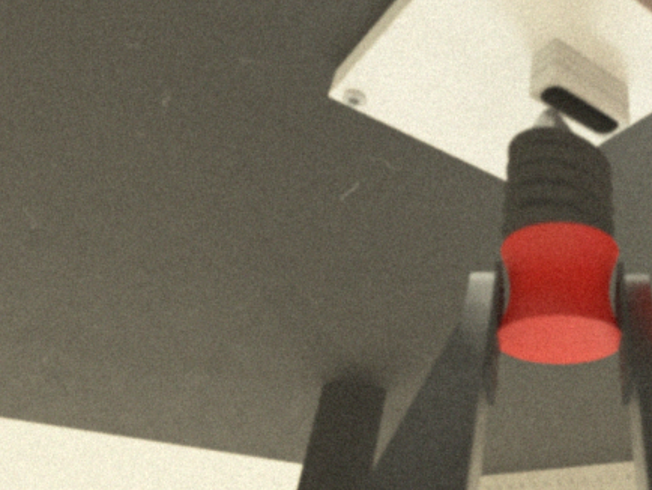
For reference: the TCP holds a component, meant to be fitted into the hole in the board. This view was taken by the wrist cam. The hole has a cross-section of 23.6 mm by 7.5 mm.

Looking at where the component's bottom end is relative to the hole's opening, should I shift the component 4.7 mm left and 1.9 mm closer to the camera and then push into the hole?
No. That move goes the wrong way. Tilt the component's rear end 2 deg farther from the camera, pivoting on its tip. Turn it 20 deg counterclockwise, as seen from its rear end. Shift the component 4.7 mm right and 1.9 mm closer to the camera. Then push it straight in.

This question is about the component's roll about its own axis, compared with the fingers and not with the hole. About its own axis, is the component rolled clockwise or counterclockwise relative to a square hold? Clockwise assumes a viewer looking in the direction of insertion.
Counterclockwise

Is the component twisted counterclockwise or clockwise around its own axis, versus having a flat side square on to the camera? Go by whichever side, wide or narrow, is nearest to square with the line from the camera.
Counterclockwise

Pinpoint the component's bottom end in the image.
(561, 127)

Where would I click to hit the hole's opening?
(580, 111)

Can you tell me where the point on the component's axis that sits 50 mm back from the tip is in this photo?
(559, 321)

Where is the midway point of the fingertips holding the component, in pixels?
(559, 281)

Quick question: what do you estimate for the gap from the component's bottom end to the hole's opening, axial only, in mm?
3.9 mm

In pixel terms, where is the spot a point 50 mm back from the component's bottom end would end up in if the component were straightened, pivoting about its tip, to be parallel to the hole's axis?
(552, 324)

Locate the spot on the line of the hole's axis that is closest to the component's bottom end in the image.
(580, 123)

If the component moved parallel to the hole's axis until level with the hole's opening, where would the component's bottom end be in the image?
(561, 115)
